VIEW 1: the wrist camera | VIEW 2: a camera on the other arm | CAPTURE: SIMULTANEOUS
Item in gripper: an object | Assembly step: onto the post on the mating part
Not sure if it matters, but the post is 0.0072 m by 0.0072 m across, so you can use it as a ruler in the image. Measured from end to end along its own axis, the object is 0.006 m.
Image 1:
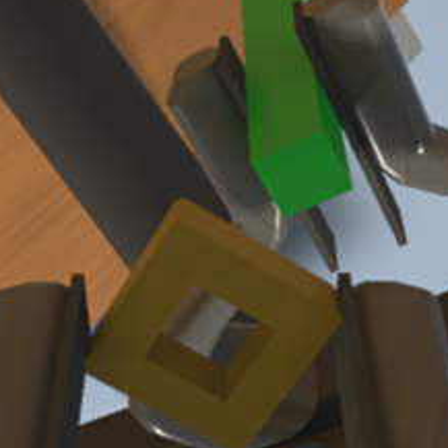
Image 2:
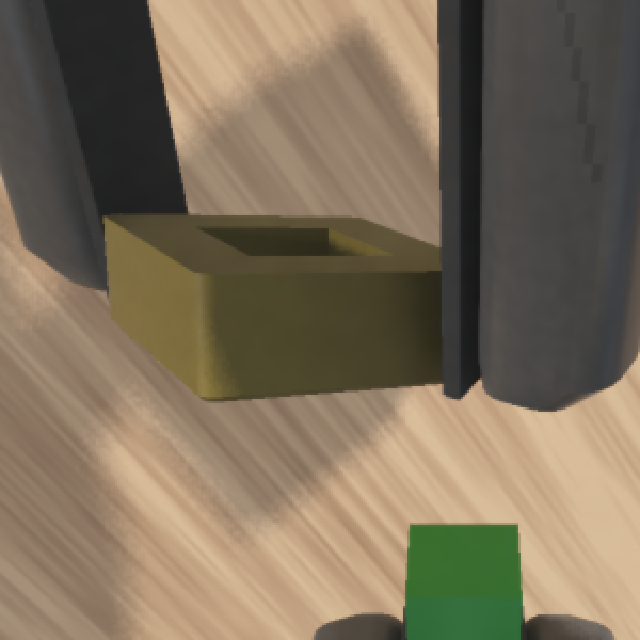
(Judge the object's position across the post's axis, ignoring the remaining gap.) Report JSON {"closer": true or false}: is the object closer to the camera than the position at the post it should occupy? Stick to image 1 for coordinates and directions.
{"closer": false}
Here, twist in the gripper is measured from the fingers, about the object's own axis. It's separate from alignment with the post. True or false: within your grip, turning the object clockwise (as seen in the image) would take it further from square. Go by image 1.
True
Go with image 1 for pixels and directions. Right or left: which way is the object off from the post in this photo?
It's off to the left.
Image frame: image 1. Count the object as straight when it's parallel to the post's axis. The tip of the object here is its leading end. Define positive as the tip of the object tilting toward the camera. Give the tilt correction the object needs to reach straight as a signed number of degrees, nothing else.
16
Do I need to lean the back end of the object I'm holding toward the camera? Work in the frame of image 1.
No.
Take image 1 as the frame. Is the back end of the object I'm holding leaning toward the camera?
Yes.
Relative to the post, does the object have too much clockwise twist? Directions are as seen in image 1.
No.
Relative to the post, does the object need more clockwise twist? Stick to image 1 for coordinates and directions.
Yes.
